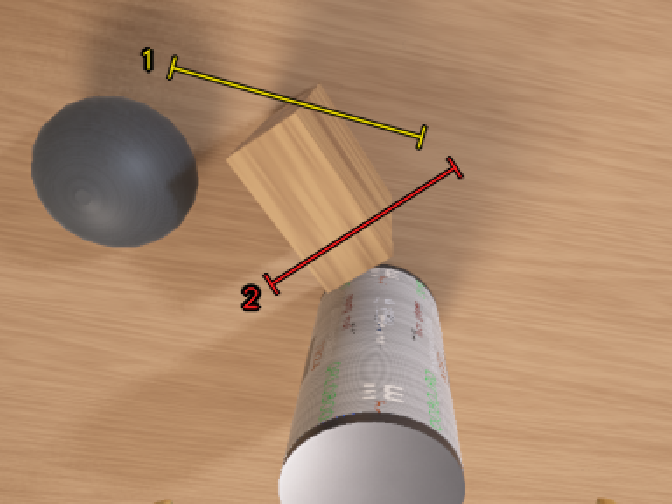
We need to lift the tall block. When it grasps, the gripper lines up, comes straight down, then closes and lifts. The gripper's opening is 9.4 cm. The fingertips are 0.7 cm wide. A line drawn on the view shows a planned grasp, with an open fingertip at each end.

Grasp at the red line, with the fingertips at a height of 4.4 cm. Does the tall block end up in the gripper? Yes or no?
Yes
